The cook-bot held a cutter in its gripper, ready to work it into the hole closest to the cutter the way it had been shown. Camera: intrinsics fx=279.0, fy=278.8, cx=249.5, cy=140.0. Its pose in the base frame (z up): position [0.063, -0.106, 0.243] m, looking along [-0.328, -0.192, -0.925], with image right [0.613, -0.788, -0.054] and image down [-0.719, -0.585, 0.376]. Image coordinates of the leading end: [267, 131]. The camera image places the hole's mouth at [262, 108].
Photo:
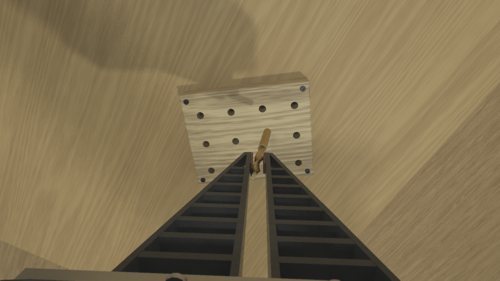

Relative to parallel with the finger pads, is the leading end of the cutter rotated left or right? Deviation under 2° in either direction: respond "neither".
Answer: right
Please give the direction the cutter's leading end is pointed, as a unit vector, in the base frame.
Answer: [0.13, -0.06, -0.99]
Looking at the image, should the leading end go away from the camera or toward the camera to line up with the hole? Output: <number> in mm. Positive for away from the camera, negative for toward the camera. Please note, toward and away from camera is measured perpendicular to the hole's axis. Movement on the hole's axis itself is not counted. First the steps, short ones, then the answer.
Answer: Leading end at [267, 131], hole at [262, 108]
Gap along the axis ≈ 42.4 mm
Pushed straight in, it lands at [267, 113]
Its miss has a component of 4.8 px away from the camera
Scale that way ≈ 1.17 px/mm
Offset = 4.8 / 1.17 = 4.1 mm
Answer: -4.1
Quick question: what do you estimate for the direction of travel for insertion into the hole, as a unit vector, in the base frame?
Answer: [0.00, 0.00, -1.00]
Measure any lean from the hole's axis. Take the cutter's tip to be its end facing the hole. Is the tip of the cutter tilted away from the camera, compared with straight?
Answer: No
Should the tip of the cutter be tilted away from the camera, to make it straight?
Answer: Yes
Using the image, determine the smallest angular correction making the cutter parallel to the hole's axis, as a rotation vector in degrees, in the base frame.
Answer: [3, 7, 0]
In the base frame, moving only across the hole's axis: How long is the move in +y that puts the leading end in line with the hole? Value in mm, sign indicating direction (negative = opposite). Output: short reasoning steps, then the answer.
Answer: Move right ≈ -4.1 mm, along [0.62, -0.79, 0.00]
Move away from the camera ≈ -4.1 mm, along [-0.79, -0.62, 0.00]
y: -4.1 × -0.79 + -4.1 × -0.62 = 5.8 mm
Answer: 5.8
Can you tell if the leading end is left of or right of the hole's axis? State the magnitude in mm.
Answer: right, 4.1 mm
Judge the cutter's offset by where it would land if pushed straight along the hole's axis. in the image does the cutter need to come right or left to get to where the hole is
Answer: left
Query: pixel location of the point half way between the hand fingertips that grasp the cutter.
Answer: [258, 157]
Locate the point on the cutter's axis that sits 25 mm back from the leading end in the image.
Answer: [262, 147]
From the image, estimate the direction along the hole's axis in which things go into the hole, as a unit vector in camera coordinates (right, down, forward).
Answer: [0.05, -0.38, 0.92]
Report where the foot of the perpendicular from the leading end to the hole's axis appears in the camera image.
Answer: [261, 125]
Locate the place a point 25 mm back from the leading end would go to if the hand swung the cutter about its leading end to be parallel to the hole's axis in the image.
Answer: [267, 145]
